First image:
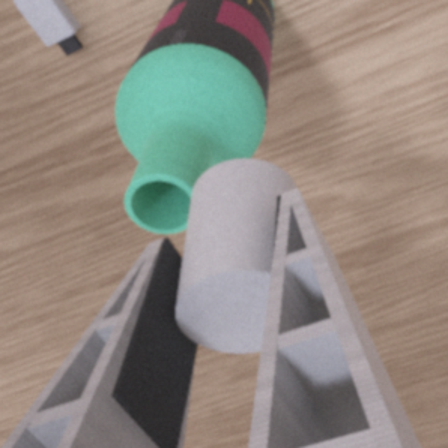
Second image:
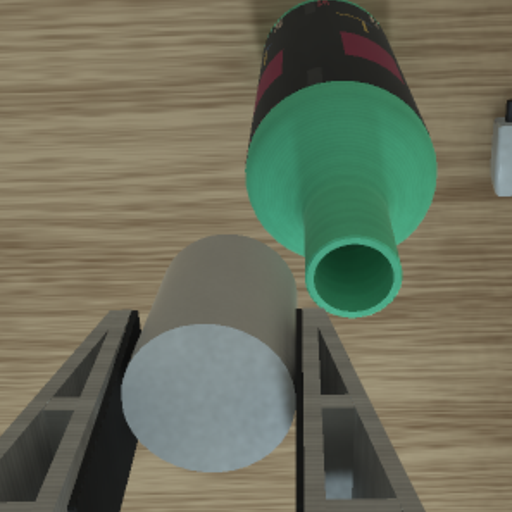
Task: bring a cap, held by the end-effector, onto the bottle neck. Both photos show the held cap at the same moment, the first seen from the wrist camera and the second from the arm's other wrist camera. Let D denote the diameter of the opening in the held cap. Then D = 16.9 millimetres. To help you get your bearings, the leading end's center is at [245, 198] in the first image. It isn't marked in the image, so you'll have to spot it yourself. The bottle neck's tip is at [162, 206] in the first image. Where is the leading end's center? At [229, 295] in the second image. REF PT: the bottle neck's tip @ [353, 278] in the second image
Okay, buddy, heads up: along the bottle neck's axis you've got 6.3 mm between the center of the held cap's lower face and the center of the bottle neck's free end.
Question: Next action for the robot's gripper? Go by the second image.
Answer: Tilt the cap's rear end 7° away from the viewer, pivoting on its leading end. Move the cap 19.0 mm to the right and 1.0 mm away from the viewer. Then guide it straight on.
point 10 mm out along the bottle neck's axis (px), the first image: [151, 238]
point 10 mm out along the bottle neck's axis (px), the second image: [358, 317]
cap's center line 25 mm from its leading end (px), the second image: [209, 397]
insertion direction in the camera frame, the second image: [0.00, -0.43, 0.91]
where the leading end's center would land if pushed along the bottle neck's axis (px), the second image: [233, 272]
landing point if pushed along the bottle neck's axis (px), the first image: [248, 179]
